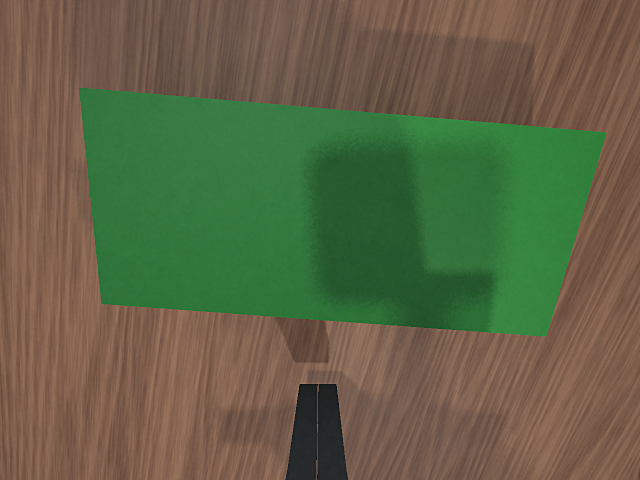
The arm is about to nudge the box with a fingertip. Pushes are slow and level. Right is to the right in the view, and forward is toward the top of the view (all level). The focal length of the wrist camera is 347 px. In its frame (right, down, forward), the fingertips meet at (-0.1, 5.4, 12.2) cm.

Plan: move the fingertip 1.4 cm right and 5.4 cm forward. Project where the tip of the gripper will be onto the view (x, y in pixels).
(361, 245)

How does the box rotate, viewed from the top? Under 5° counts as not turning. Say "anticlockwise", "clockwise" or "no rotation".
anticlockwise
